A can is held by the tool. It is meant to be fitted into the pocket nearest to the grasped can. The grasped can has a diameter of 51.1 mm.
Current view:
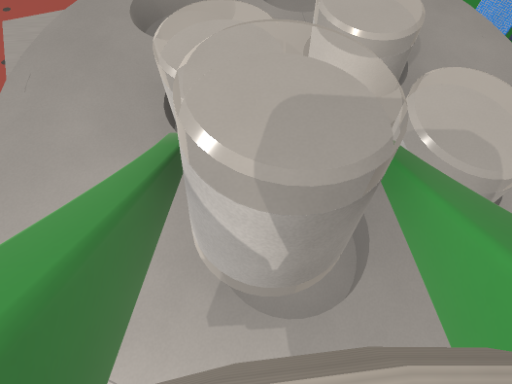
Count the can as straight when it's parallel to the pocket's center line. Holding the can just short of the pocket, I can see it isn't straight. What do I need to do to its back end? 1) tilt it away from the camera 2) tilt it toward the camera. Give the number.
2
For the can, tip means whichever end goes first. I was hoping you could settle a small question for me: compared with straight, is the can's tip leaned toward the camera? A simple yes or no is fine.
Yes
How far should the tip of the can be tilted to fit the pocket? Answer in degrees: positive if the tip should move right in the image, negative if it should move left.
+3°
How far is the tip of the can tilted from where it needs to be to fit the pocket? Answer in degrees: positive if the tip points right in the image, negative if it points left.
-3°
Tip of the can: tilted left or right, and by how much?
Left by 3°
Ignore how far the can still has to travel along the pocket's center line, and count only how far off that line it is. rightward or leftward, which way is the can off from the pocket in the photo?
leftward
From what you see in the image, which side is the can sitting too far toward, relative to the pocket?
The left
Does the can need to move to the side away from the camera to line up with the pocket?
Yes
